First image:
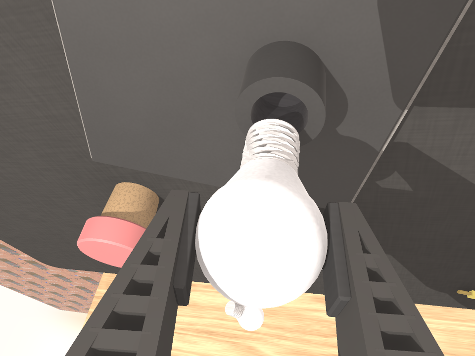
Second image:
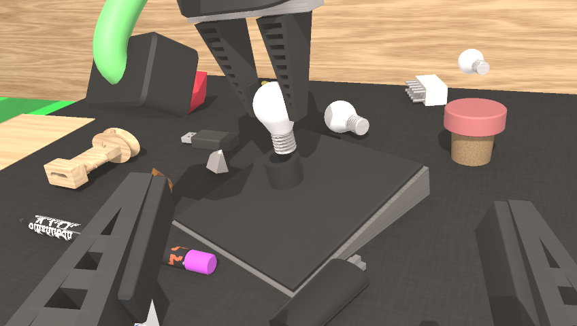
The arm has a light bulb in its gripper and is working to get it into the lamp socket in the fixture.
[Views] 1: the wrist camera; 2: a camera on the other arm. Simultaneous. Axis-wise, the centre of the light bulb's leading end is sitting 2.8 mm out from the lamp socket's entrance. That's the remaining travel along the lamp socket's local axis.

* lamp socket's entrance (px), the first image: (279,116)
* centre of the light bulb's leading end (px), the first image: (273,138)
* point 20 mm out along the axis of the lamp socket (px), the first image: (271,174)
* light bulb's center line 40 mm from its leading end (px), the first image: (255,283)
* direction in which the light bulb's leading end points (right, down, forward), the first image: [0.15, -0.75, 0.64]
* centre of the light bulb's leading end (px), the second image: (285,149)
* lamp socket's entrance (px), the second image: (280,156)
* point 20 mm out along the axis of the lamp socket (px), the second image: (273,128)
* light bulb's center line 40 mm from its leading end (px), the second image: (272,89)
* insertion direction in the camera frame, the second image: [0.19, 0.82, 0.54]
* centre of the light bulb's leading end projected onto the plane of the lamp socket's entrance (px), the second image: (286,152)
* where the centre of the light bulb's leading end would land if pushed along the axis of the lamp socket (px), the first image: (274,131)
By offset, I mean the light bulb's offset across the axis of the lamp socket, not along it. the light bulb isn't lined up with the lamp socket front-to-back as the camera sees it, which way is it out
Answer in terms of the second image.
back, away from the camera
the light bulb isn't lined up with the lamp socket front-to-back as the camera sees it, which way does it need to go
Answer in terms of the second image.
forward, toward the camera
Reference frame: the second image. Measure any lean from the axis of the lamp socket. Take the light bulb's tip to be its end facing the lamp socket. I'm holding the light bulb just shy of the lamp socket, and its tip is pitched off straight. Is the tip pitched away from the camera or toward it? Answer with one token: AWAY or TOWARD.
TOWARD
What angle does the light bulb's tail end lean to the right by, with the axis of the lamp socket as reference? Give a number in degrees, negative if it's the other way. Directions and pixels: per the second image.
1
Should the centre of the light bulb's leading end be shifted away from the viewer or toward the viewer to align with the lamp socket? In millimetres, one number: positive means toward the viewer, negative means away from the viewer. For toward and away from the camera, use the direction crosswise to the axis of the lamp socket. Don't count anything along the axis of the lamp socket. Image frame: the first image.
4.9
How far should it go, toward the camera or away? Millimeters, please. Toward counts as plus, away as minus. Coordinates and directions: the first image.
+4.9 mm
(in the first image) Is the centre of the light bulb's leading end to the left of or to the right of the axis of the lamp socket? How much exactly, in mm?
left, 0.8 mm
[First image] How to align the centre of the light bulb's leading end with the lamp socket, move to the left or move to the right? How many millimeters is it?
right, 0.8 mm
